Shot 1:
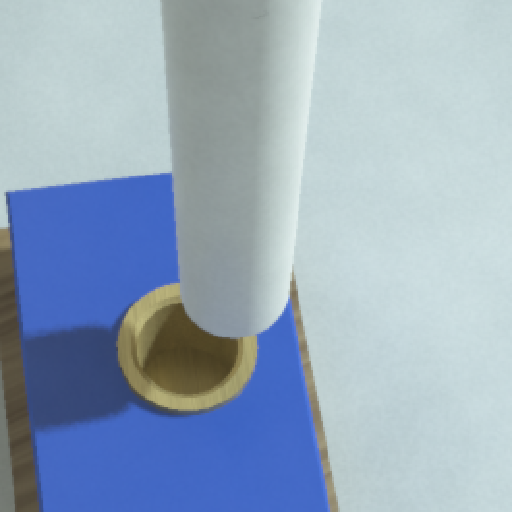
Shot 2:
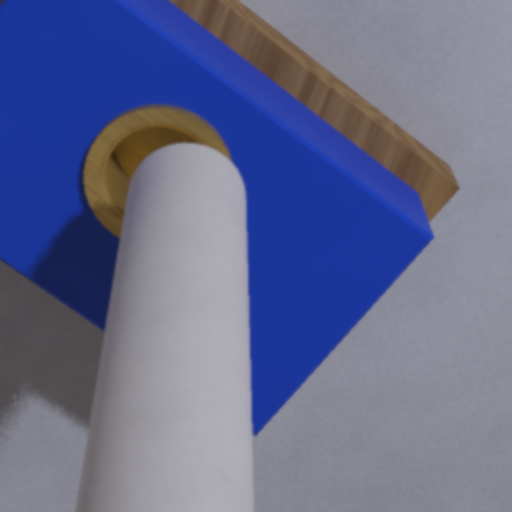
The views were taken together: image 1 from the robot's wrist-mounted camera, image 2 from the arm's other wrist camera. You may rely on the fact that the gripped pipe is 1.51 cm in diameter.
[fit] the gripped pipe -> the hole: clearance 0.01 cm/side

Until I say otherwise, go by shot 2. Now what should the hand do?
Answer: Swing the gripped pipe's back end 3° to the near side, pivoting on its tip. Shift the gripped pipe 4 mm left and 5 mm to the far side. Then guide it straight in.
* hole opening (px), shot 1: [187, 345]
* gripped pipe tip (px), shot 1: [234, 287]
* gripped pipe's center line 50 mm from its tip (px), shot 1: [238, 81]
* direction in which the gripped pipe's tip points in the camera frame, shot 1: [0.05, 0.33, 0.94]
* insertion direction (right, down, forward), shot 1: [0.01, 0.37, 0.93]
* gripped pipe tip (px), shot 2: [186, 197]
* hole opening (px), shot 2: [158, 180]
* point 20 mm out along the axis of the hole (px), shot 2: [152, 231]
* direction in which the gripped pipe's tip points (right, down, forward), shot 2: [-0.02, -0.42, 0.91]
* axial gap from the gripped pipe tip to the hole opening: 19 mm
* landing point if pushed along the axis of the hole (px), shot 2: [190, 151]
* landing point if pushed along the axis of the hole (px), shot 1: [228, 345]
